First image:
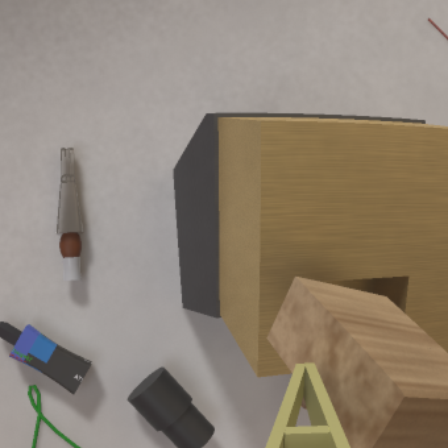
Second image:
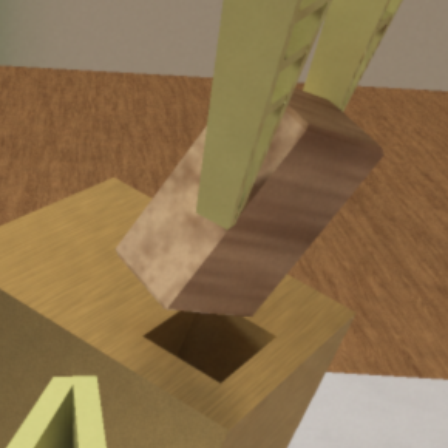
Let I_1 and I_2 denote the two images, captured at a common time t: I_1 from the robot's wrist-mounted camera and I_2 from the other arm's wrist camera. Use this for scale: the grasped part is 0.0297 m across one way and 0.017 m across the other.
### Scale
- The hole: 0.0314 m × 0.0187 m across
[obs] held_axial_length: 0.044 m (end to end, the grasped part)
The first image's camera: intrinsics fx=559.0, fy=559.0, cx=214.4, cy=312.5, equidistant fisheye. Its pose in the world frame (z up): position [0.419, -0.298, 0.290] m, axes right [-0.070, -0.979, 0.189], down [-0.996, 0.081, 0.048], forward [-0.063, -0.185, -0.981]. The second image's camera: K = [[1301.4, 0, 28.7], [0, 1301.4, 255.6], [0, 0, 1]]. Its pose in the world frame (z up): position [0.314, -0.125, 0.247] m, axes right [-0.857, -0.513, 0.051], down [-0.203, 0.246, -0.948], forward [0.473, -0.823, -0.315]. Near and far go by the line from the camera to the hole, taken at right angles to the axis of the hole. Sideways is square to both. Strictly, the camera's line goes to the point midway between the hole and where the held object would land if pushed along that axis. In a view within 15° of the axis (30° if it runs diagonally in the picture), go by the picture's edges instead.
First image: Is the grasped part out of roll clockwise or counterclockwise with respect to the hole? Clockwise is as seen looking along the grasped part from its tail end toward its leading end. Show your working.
Across its leading end, its midline runs from (314, 339) to (340, 288)
Matched to the hole, that would run from (323, 339) to (332, 288)
So it's rolled about 19° clockwise
Answer: Clockwise

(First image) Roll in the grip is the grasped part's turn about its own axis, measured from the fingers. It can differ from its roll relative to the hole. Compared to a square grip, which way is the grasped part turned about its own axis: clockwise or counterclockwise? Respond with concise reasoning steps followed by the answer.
Across its leading end, its midline runs from (314, 339) to (340, 288)
Square in the fingers, that would run from (324, 339) to (330, 288)
So it's rolled about 22° clockwise
Answer: Clockwise

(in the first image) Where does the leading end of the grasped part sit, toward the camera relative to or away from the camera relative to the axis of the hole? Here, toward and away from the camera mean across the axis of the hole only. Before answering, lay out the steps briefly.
The first image: leading end at (327, 314), hole at (358, 310)
The second image: leading end at (182, 287), hole at (211, 336)
Let g be the gap along the axis, d the offset away from the first image's camera, and s the offset downward in the first image
s ≈ 6.2 mm
In the first image it looks -5.4 mm out along the axis: 0.55 g + 0.83 d - 0.03 s = -5.4
In the second image it looks 6.5 mm out along the axis: 0.89 g + 0.26 d - 0.36 s = 6.5
Solving: g = 14.4 mm, d = -15.9 mm
Answer: Toward

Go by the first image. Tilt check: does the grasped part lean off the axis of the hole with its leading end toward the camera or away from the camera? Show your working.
If it were straight, the grasped part would be seen about 31° from end-on
It's seen about 45° from end-on
Its tail end leans 45 - 31 = 14° away from the camera, so its leading end points toward the camera
Answer: Toward
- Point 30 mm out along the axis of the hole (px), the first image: (411, 354)
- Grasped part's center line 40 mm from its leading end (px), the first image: (421, 418)
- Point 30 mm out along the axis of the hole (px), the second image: (267, 214)
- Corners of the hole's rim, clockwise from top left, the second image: (142, 336), (204, 294), (277, 336), (220, 383)
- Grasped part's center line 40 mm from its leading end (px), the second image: (307, 127)
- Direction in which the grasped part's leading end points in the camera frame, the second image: [-0.53, 0.75, 0.39]
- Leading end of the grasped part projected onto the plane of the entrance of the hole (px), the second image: (157, 345)
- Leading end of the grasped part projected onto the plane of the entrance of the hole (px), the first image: (307, 296)

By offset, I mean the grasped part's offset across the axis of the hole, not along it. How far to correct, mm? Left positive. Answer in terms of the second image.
-9.5 mm

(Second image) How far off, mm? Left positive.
9.5 mm
